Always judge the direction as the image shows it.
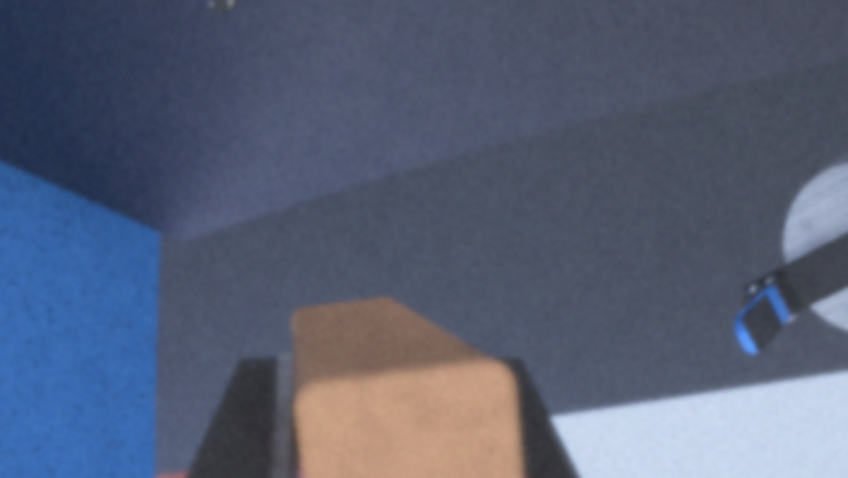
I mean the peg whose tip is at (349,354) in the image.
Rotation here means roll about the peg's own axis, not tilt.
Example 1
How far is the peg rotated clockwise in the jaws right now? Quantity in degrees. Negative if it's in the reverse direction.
-7
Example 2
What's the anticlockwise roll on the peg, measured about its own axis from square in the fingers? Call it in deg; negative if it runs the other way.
7
